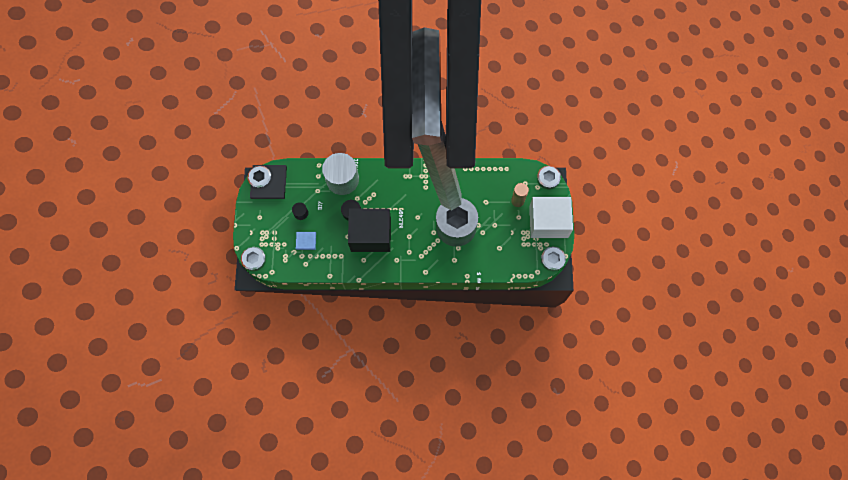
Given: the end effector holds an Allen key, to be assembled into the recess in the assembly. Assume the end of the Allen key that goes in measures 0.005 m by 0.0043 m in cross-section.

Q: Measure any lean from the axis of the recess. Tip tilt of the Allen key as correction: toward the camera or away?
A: As correction, the tip should be tilted 6° toward the camera.
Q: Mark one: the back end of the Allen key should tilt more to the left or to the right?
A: right
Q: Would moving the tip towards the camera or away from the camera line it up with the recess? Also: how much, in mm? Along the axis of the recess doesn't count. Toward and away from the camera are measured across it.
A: 0.4 mm away
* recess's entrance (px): (457, 217)
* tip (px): (451, 199)
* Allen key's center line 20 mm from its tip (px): (442, 171)
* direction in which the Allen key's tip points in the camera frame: [0.12, 0.22, 0.97]
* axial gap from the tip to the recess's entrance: 12.0 mm
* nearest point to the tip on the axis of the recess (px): (459, 198)
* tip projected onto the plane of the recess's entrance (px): (449, 218)
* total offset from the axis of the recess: 1.7 mm
